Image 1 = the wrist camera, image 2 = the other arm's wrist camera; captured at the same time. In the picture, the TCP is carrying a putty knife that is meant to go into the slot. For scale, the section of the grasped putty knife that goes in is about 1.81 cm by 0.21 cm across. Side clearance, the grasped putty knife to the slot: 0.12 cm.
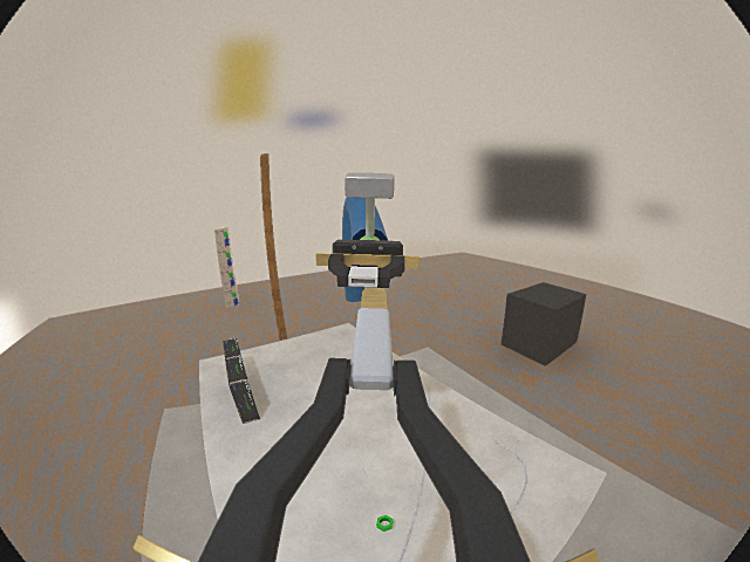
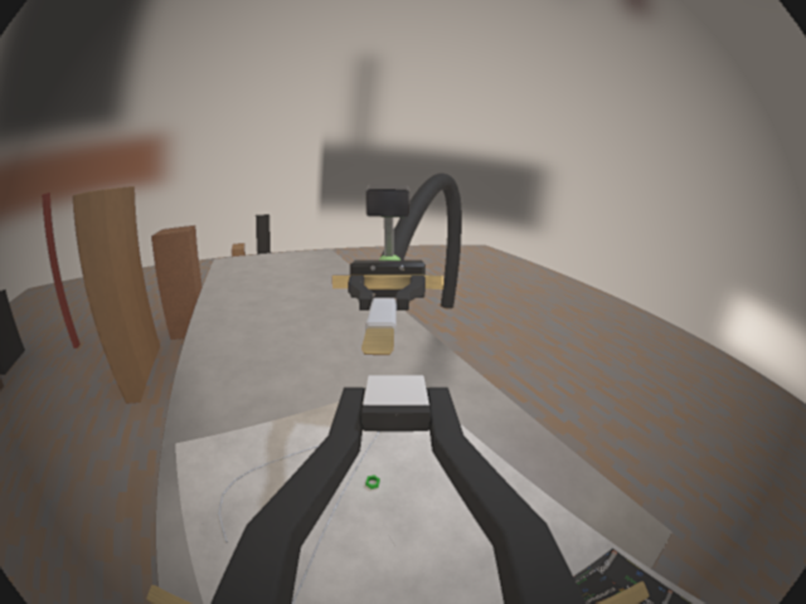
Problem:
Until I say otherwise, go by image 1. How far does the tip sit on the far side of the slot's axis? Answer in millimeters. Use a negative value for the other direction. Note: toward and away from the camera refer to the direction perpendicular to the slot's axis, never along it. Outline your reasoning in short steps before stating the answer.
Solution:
Image 1: tip at (374, 288), slot at (363, 281)
Image 2: tip at (376, 354), slot at (395, 384)
Let g be the gap along the axis, d the offset away from image 1's camera, and s the offset to the right in image 1
s ≈ 9.9 mm
In image 1 it looks 4.4 mm out along the axis: 0.4 g + 0.92 d - 0.05 s = 4.4
In image 2 it looks 16.1 mm out along the axis: 0.5 g - 0.86 d - 0.05 s = 16.1
Solving: g = 24.2 mm, d = -5.2 mm
So: -5.2
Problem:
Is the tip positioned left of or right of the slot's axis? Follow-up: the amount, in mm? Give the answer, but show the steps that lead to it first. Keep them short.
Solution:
Tip at (374, 288), slot at (363, 281)
Gap along the axis ≈ 24.1 mm
Pushed straight in, it lands at (374, 277)
Its miss has a component of 11.3 px right
Scale that way ≈ 1.15 px/mm
Offset = 11.3 / 1.15 = 9.8 mm
So: Right, 9.8 mm
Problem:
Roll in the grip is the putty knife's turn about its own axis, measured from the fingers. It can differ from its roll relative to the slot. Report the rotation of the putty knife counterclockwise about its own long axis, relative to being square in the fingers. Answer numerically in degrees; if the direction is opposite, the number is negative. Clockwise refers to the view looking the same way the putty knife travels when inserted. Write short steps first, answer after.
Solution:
Across its tip, its midline runs from (365, 288) to (383, 288)
Square in the fingers, that would run from (365, 288) to (383, 288)
So it's rolled about 0°
So: 0
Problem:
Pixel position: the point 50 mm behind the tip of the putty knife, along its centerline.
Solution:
(373, 321)
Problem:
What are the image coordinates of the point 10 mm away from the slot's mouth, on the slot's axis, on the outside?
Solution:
(362, 286)
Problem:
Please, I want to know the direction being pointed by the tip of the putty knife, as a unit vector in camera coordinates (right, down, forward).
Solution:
[0.01, -0.39, 0.92]
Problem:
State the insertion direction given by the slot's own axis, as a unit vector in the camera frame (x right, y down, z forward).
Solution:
[0.01, -0.39, 0.92]
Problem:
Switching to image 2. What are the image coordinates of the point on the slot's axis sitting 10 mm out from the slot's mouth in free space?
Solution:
(395, 374)
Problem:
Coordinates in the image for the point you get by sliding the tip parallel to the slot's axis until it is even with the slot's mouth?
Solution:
(373, 375)
